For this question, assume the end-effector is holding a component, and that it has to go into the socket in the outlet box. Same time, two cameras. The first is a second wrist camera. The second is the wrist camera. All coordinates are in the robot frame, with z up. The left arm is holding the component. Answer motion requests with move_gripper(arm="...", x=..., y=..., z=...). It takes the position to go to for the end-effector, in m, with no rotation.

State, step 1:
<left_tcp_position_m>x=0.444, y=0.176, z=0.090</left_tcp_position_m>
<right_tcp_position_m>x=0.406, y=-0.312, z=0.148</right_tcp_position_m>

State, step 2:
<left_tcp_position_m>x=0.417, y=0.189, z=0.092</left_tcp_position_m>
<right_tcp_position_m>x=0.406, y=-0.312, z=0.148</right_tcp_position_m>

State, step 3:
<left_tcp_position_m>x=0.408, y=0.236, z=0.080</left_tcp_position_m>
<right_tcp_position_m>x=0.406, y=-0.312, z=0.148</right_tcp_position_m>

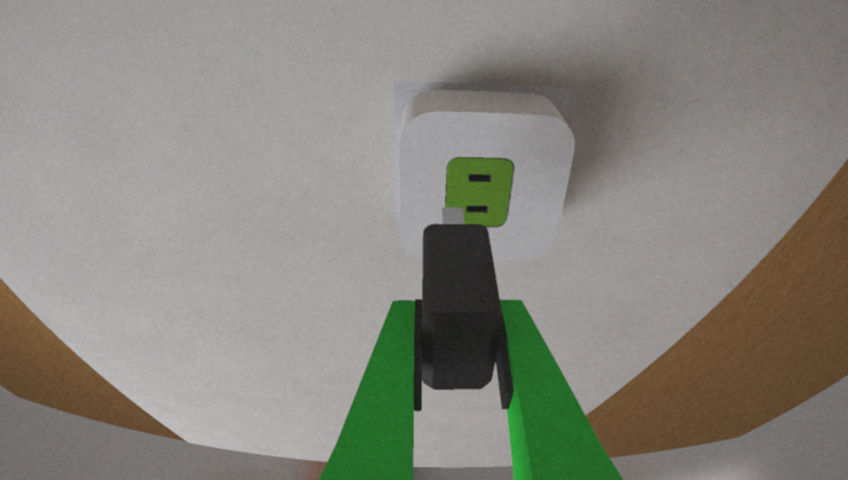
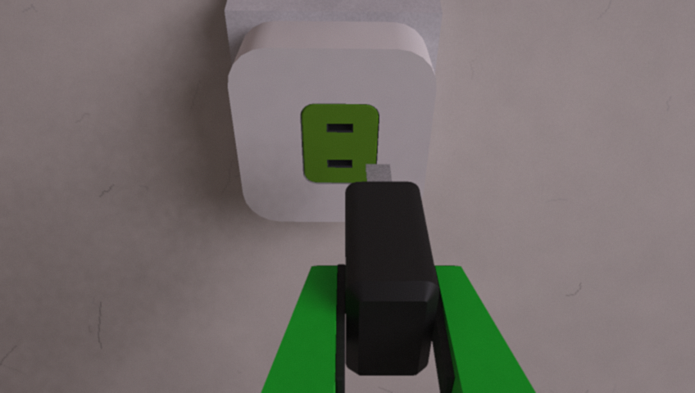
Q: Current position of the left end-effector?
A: x=0.408, y=0.236, z=0.080
